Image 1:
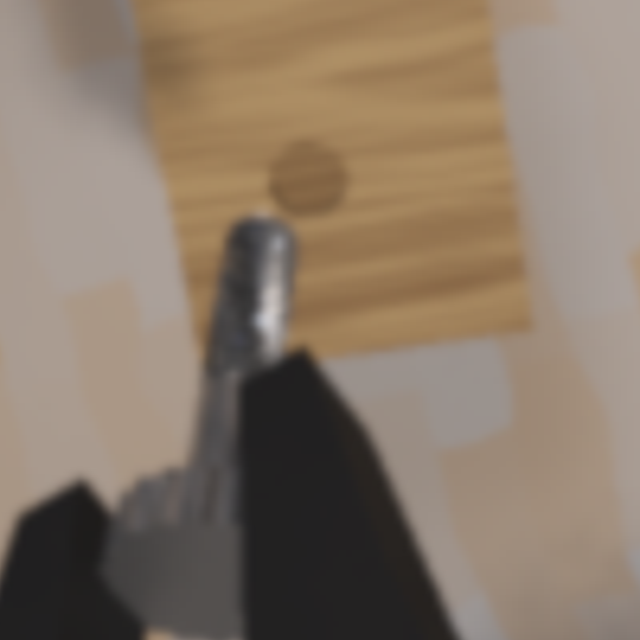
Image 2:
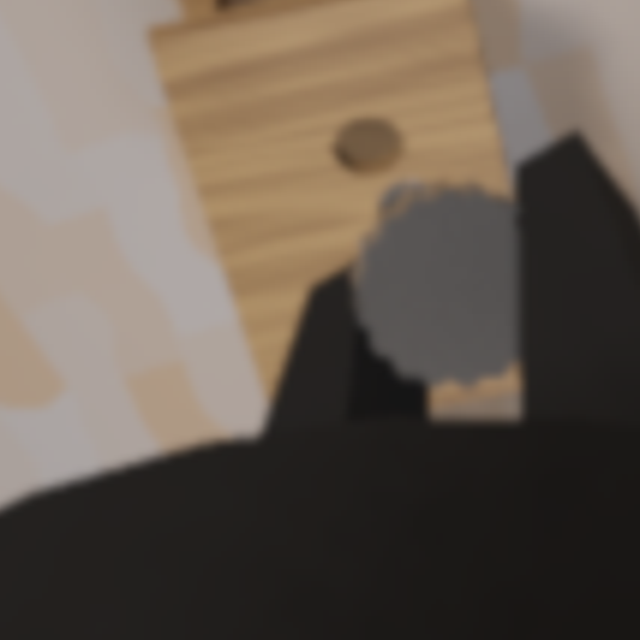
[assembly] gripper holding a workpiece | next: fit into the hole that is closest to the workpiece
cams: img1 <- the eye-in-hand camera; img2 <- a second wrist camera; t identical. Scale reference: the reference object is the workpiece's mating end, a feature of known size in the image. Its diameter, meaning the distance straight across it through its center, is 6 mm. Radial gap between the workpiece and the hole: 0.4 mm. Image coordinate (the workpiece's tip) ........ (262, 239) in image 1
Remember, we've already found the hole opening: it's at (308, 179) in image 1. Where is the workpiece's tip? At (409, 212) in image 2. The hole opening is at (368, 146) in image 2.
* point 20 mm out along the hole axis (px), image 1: (299, 250)
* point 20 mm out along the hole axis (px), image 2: (377, 278)
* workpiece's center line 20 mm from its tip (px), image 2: (436, 254)
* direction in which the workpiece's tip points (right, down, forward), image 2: [-0.14, -0.07, 0.99]
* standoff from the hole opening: 13 mm
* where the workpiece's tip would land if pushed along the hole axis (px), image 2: (401, 132)
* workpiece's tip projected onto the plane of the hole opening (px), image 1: (270, 195)
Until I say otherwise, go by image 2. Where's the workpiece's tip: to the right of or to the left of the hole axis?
right
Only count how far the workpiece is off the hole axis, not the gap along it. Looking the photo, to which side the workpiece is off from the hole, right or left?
Right
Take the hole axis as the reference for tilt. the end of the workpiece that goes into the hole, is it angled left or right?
left
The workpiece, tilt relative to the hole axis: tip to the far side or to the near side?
far side
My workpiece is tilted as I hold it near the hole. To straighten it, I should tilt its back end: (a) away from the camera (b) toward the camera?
a
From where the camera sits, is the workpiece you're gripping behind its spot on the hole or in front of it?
In front
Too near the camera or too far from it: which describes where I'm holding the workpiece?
Too near the camera.
